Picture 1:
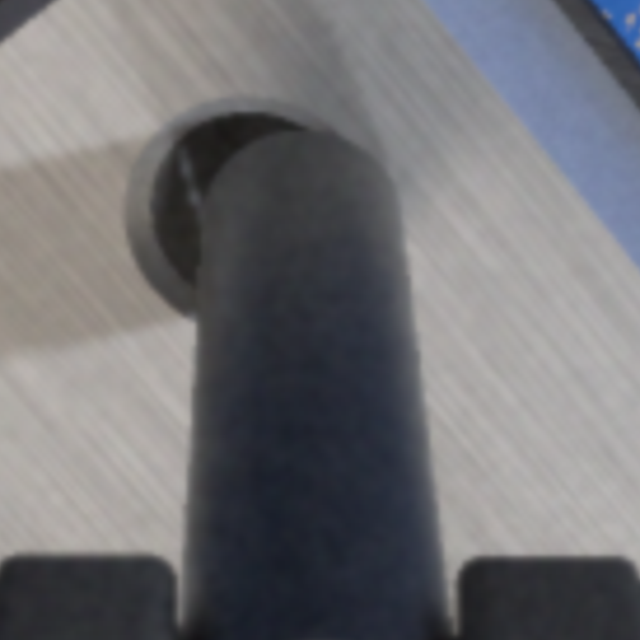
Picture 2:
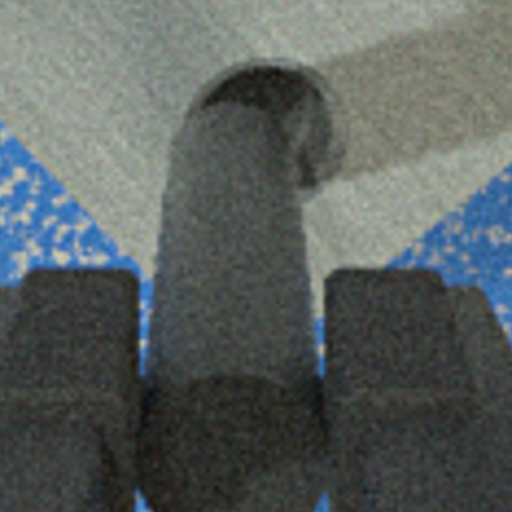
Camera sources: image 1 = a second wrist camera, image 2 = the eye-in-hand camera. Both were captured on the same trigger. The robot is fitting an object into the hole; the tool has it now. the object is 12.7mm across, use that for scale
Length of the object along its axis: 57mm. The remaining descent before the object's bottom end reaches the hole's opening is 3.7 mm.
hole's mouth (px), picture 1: (250, 219)
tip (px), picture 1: (302, 222)
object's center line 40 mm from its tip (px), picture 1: (313, 558)
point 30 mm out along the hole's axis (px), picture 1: (177, 405)
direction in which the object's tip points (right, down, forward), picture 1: [0.00, -0.37, 0.93]
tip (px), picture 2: (232, 166)
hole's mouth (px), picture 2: (266, 137)
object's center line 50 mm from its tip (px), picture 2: (232, 412)
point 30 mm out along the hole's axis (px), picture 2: (318, 279)
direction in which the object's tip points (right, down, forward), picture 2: [0.00, -0.21, 0.98]
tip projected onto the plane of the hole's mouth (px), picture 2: (227, 151)
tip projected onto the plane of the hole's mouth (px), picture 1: (308, 203)
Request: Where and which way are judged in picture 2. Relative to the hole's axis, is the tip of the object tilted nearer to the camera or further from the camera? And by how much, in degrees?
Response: further, 6°
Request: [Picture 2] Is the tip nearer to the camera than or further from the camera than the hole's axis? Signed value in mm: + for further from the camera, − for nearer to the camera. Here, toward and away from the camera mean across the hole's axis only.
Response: +0.1
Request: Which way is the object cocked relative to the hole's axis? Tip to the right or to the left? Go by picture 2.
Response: right
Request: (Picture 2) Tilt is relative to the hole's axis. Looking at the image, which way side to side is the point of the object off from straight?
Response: Right
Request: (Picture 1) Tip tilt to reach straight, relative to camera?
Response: 2° away from the camera.
